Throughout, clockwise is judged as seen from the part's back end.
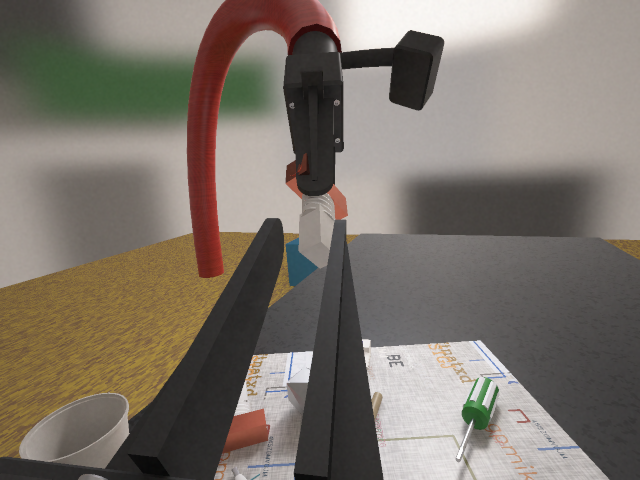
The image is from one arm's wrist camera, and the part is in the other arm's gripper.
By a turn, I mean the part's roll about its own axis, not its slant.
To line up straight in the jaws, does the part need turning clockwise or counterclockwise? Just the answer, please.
counterclockwise
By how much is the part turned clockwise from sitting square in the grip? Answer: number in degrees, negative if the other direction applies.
32
